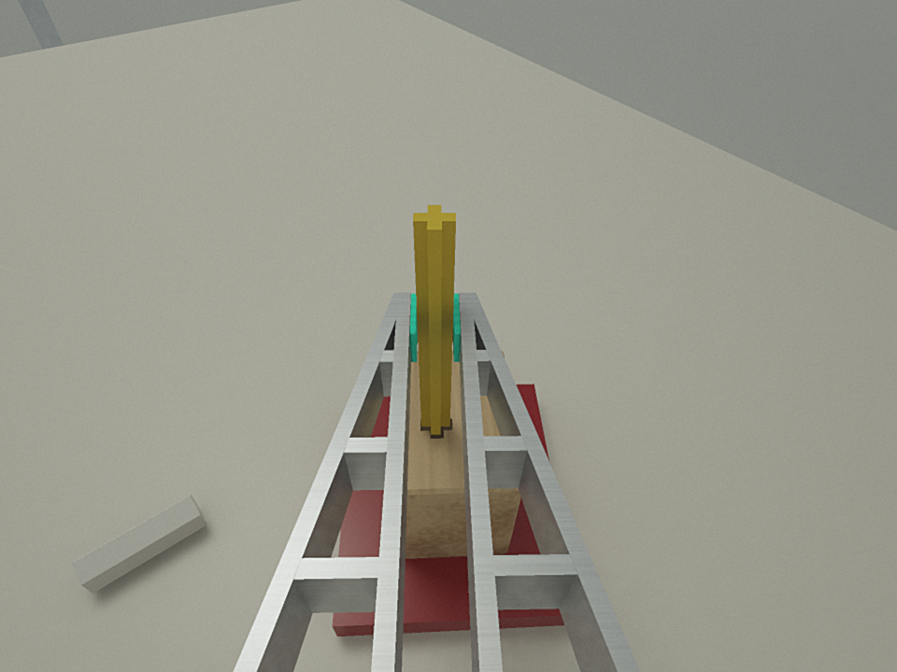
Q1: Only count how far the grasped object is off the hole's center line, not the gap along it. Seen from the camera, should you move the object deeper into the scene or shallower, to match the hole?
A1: Deeper
